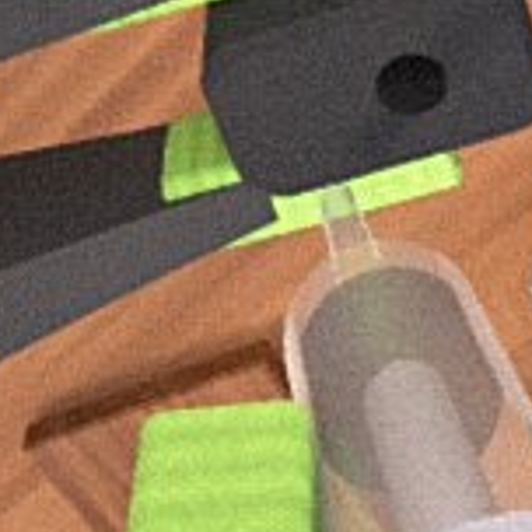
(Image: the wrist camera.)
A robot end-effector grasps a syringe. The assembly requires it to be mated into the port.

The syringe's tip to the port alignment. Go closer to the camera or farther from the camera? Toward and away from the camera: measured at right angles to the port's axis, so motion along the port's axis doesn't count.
Closer
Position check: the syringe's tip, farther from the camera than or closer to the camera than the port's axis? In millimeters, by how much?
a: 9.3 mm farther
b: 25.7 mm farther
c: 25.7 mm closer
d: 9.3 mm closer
a
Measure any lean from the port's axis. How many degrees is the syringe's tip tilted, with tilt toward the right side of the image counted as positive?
-7°
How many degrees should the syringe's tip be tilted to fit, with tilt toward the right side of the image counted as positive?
7°
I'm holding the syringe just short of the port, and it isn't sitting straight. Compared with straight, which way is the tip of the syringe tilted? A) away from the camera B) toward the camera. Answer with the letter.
A
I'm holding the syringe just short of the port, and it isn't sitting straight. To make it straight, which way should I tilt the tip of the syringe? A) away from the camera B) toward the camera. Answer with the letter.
B
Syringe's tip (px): x=336, y=201
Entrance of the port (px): x=412, y=84
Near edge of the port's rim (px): x=409, y=53
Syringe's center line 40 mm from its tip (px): x=424, y=454
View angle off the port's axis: 34°
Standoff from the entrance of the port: 2.3 mm
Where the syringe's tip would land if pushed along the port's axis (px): x=335, y=183
